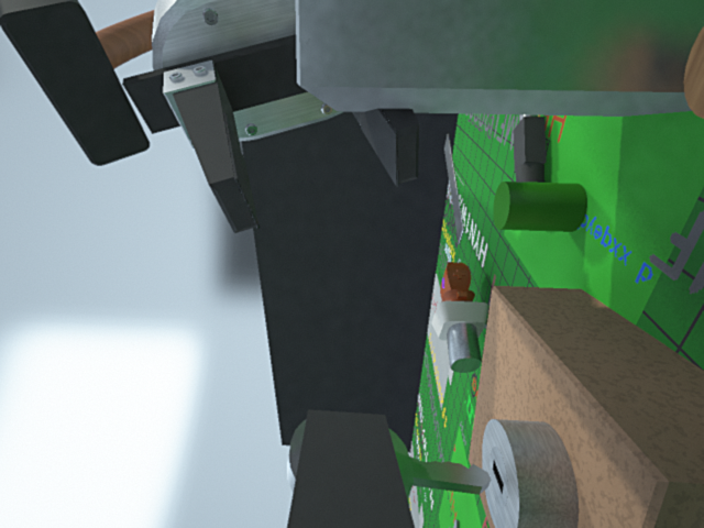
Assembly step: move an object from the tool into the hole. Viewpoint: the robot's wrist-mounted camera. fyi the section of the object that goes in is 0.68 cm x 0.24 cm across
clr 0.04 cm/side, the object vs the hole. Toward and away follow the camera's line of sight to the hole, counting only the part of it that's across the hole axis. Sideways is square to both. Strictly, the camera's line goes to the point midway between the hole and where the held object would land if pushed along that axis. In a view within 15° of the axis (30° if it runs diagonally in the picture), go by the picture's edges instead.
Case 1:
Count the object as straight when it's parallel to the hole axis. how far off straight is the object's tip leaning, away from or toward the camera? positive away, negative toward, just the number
+11°

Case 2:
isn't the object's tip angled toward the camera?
no

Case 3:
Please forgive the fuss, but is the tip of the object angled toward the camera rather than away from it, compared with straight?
No

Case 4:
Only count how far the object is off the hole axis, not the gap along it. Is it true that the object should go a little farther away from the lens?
Yes

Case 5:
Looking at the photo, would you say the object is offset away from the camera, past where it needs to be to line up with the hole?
No

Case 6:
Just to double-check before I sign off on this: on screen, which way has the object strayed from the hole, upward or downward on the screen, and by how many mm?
Downward, 1 mm

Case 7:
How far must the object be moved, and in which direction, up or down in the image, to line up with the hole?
1 mm up

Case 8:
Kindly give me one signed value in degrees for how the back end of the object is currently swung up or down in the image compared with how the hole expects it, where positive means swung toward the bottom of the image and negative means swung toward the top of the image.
-4°
